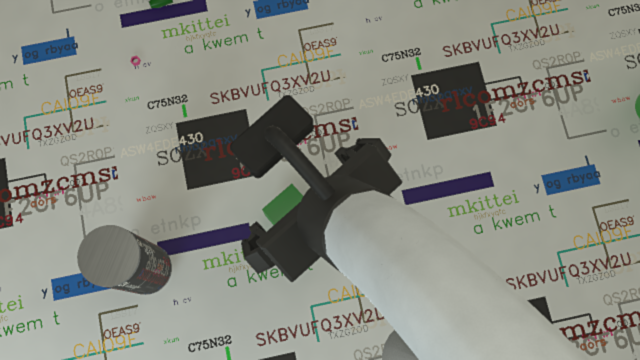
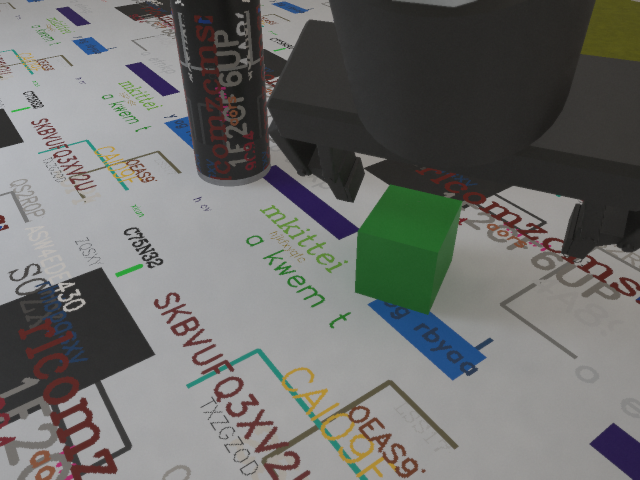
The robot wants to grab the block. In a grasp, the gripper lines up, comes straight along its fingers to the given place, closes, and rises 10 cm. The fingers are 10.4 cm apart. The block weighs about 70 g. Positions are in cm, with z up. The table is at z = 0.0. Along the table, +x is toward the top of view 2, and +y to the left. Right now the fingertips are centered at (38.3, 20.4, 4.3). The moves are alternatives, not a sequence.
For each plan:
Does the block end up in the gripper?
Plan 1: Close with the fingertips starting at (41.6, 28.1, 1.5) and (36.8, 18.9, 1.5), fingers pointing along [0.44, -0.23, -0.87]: Yes.
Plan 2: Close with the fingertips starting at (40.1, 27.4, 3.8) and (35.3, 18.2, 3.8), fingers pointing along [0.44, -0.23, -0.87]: Yes.
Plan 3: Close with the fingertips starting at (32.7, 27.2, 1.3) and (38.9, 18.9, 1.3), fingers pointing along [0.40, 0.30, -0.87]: No.
